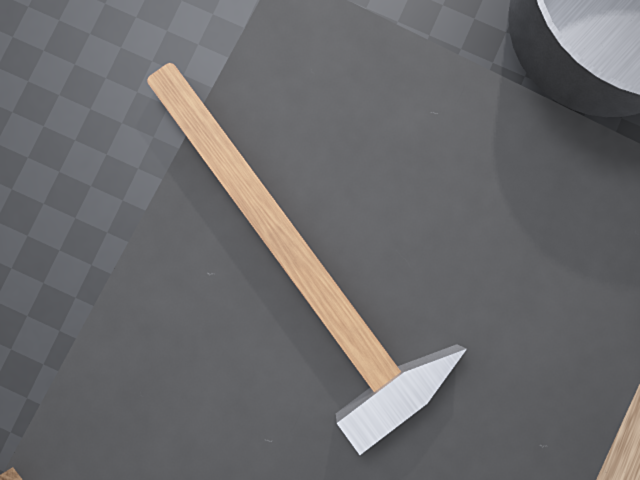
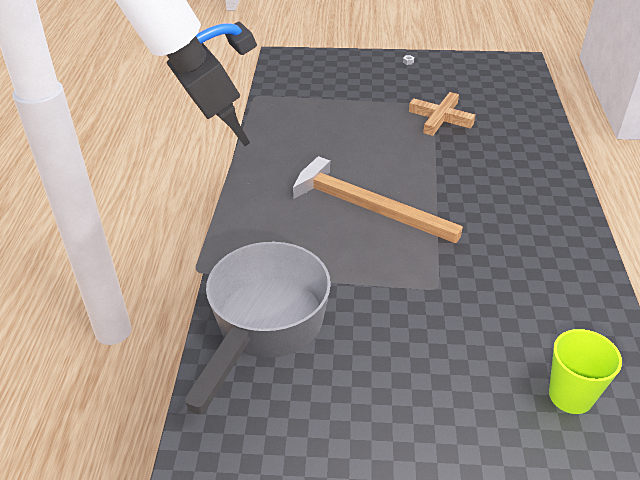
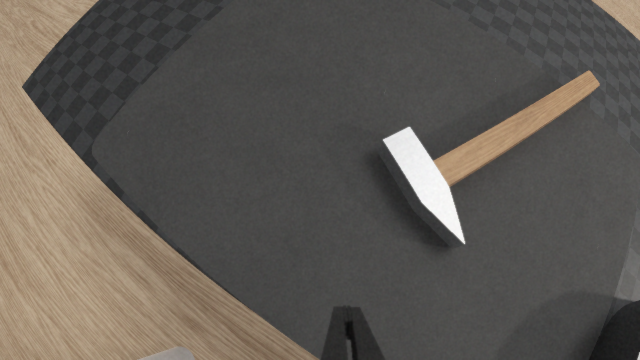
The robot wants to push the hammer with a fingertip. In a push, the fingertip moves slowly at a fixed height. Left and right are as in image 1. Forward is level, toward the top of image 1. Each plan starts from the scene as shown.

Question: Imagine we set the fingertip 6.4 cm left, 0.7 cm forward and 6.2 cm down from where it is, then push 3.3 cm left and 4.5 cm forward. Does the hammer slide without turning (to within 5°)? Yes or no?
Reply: Yes

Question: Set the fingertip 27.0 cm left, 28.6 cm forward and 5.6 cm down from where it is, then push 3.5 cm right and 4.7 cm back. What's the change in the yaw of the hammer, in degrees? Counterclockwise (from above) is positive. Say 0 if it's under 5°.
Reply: 0

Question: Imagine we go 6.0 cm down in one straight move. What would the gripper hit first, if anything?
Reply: Nothing
